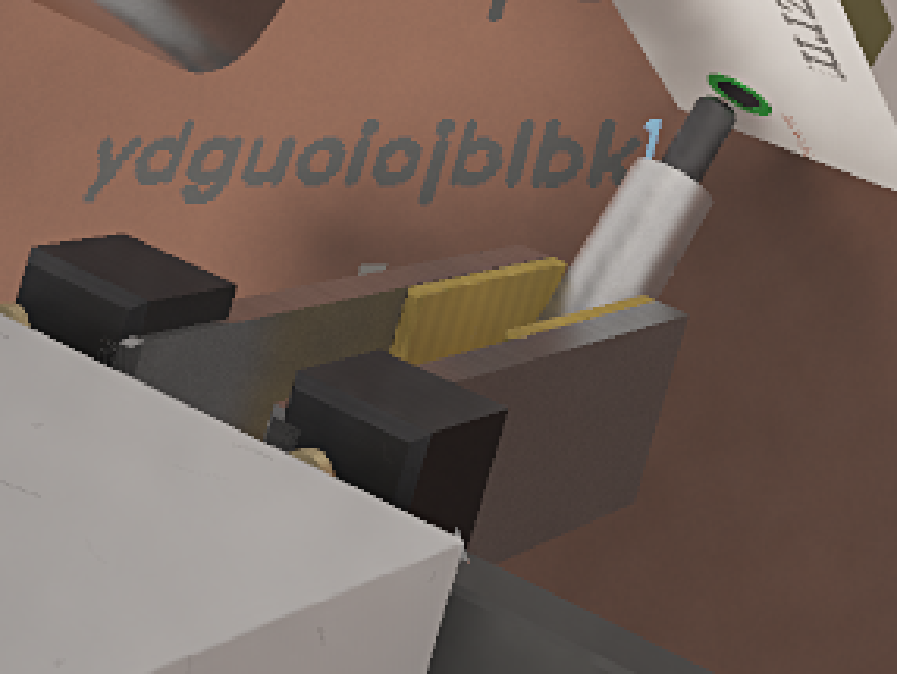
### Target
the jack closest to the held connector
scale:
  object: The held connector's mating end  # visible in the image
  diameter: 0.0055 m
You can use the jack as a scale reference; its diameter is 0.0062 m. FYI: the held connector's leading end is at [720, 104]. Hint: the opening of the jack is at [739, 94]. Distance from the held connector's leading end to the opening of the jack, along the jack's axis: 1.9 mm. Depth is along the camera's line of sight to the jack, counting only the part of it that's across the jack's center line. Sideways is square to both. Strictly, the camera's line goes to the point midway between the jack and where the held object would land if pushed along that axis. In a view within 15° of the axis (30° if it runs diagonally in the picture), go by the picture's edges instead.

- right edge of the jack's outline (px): [760, 107]
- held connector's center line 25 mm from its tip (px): [611, 286]
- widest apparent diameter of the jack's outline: 50 px
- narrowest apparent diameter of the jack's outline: 15 px
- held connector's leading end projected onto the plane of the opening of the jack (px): [728, 91]
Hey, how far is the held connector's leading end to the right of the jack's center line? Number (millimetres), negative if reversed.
-1.4
